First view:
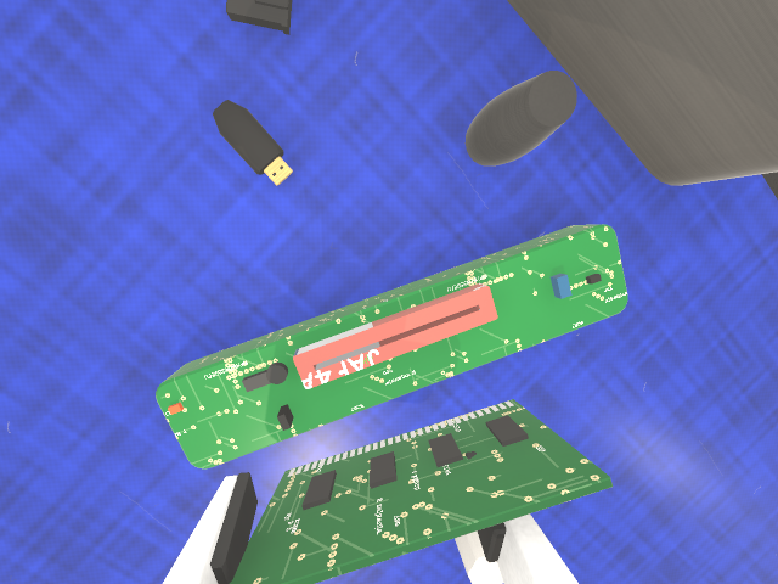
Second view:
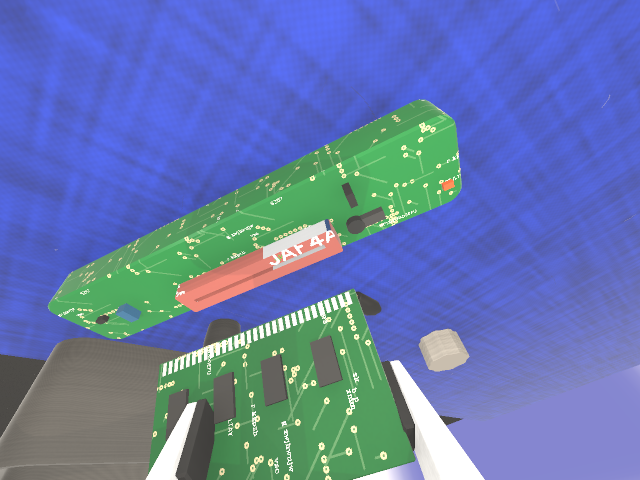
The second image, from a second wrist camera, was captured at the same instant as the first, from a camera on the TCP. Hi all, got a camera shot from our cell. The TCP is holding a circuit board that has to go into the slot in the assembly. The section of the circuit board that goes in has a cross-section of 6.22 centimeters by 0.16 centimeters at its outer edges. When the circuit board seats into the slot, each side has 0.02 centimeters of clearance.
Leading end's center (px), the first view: (401, 437)
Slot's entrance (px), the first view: (398, 337)
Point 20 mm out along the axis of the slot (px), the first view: (408, 357)
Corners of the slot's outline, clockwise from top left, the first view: (314, 364), (477, 305), (478, 310), (316, 370)
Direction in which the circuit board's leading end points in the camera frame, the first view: [-0.03, 0.00, 1.00]
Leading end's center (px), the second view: (253, 328)
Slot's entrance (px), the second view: (256, 275)
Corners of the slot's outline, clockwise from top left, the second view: (194, 299), (322, 245), (324, 248), (198, 301)
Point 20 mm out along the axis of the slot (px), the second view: (254, 316)
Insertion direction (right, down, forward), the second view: [-0.13, -0.67, 0.73]
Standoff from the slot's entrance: 34.6 mm
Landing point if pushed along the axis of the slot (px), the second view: (257, 245)
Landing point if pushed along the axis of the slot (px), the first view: (386, 380)
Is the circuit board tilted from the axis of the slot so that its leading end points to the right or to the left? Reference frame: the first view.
Right
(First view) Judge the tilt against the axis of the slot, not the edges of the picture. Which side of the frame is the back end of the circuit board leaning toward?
Left
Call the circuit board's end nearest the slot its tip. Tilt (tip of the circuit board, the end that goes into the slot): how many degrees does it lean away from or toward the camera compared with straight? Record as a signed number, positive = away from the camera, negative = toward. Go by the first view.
10.8°
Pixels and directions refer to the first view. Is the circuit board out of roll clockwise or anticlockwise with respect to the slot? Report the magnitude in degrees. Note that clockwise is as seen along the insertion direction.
Clockwise, 2.7°
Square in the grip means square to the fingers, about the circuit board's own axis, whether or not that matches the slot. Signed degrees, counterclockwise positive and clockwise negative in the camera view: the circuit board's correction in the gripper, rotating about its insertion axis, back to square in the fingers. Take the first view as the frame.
-14.4°
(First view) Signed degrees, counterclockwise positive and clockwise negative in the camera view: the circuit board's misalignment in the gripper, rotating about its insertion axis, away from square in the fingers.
14.4°
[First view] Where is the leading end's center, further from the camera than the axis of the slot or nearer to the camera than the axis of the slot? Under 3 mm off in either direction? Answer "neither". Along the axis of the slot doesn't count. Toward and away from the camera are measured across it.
Further
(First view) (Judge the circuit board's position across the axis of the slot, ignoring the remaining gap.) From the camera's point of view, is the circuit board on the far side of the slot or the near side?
The far side
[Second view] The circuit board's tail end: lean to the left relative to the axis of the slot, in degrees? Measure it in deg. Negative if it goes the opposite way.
-7.6
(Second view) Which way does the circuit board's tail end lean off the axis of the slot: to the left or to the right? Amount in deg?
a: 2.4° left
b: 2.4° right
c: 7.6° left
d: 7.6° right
d
